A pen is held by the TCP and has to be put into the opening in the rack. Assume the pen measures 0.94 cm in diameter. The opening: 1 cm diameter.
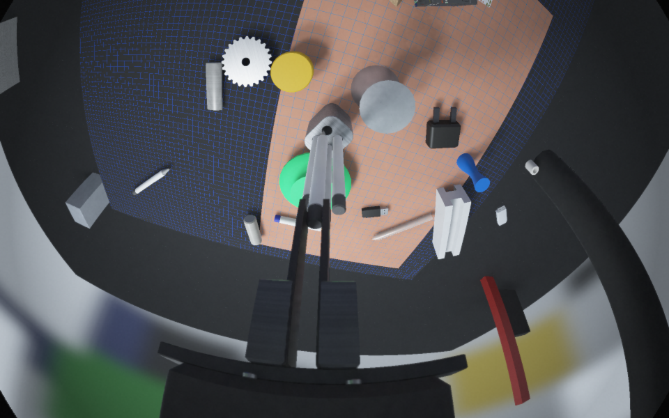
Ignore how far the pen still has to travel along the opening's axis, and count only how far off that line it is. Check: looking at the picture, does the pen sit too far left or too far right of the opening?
Too far left
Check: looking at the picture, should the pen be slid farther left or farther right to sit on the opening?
Farther right
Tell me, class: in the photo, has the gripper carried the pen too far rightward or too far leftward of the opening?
It has carried it too far leftward.
